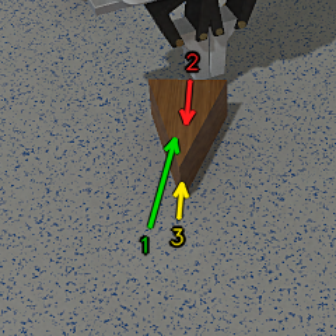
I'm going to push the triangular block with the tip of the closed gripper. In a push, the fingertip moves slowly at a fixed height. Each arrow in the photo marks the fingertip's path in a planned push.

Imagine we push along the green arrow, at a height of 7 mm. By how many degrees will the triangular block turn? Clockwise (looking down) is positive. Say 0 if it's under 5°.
-16
